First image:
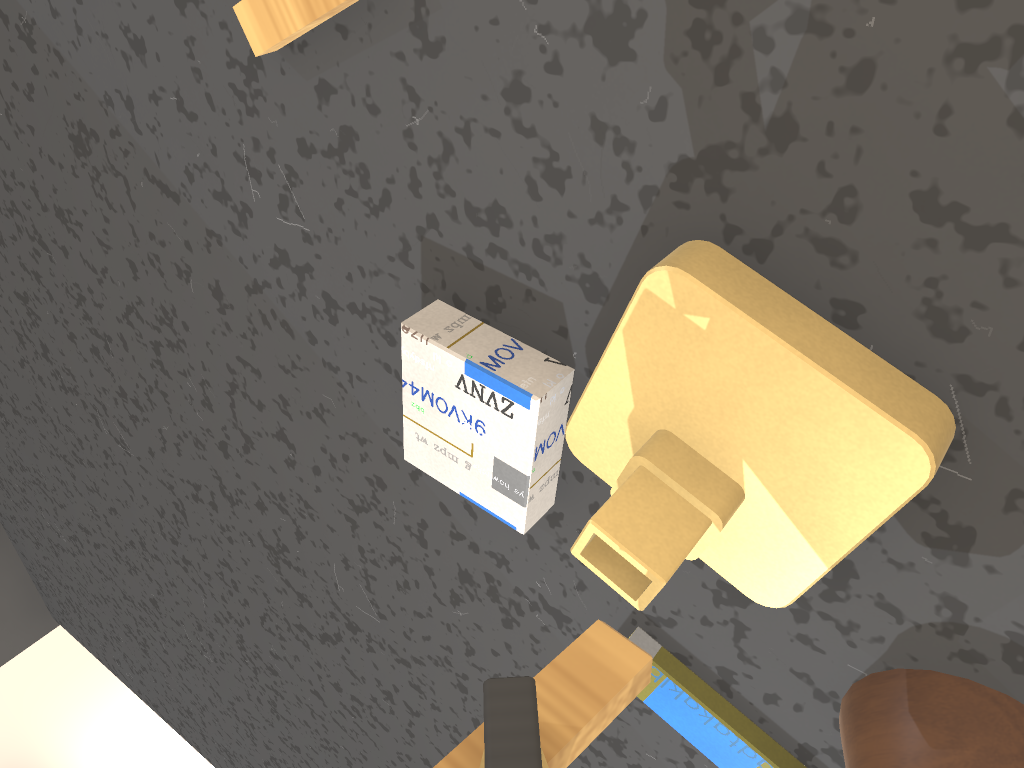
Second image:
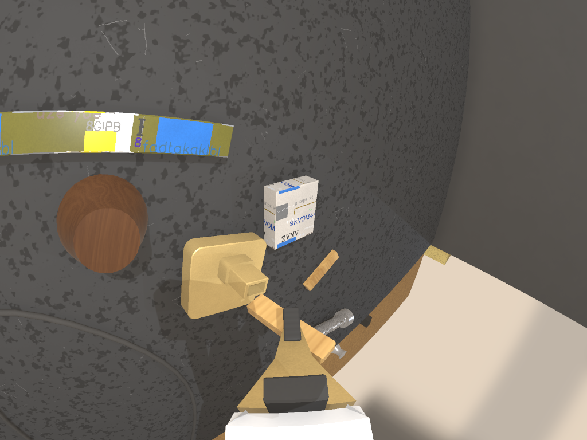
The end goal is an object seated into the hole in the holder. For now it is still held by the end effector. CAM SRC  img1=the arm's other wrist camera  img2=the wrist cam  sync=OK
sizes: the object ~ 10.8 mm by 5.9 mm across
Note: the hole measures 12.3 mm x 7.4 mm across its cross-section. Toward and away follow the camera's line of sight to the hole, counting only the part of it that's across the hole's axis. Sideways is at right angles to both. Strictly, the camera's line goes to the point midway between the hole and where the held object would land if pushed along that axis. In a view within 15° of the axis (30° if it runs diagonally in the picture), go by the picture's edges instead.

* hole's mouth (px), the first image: (614, 567)
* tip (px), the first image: (626, 647)
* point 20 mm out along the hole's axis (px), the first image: (546, 648)
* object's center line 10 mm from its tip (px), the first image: (585, 687)
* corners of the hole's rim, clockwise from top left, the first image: (593, 532), (652, 581), (635, 601), (579, 554)
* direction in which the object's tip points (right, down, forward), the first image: [0.70, -0.42, 0.57]
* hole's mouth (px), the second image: (256, 288)
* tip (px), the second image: (254, 302)
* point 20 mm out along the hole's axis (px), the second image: (279, 309)
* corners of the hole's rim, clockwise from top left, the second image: (248, 285), (266, 281), (263, 291), (246, 296)
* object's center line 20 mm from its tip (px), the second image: (283, 323)
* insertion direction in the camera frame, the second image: [-0.67, -0.38, 0.64]
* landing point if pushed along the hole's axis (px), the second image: (243, 291)
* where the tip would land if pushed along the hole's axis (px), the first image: (658, 606)
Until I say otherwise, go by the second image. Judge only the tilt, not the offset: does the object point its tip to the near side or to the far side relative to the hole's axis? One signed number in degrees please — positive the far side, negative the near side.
-4
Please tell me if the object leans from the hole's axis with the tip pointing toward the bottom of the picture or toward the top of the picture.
down
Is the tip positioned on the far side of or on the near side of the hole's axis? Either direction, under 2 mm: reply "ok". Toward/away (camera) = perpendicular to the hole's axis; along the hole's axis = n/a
near side
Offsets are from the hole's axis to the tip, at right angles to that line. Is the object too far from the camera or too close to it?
Too close to the camera, by 6.9 mm.
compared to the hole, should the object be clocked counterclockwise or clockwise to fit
clockwise
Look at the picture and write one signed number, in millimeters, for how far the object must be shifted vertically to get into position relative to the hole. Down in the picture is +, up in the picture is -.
-6.4 mm
